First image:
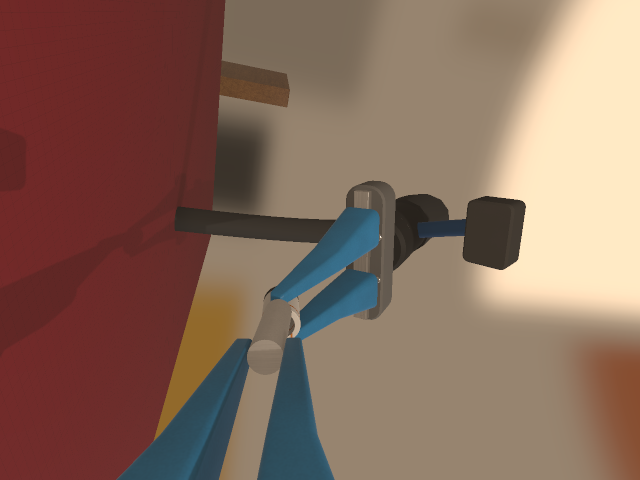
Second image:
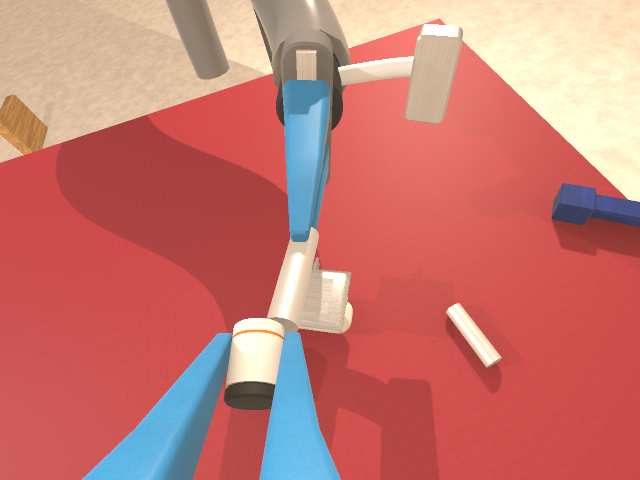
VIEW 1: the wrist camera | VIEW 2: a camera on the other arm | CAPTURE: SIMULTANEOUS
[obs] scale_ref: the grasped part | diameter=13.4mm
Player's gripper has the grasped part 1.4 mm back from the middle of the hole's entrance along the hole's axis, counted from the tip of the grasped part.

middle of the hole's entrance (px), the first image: (280, 325)
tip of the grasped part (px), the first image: (278, 312)
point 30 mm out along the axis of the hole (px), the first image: (280, 362)
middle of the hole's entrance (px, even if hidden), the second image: (259, 328)
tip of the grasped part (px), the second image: (281, 325)
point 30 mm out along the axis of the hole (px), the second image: (265, 264)
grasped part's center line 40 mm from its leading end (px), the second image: (301, 249)
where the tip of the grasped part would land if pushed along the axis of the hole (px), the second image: (281, 329)
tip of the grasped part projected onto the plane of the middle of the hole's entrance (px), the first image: (278, 310)
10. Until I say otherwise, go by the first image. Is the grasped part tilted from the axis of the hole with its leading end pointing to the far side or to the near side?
far side
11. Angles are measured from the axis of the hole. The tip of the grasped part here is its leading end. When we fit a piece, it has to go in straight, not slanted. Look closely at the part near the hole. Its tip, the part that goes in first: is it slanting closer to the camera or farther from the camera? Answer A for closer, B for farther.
B
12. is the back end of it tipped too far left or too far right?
left
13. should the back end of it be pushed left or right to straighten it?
right
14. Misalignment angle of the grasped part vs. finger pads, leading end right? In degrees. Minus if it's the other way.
-1.7
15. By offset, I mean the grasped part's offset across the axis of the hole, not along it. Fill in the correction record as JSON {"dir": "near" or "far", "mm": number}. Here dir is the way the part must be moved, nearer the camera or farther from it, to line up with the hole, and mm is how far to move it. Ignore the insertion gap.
{"dir": "far", "mm": 8.5}
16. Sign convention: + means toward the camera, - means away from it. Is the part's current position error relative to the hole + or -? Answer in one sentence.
The error is +.
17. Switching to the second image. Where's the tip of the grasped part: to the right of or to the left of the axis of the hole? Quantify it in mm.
right, 8.6 mm
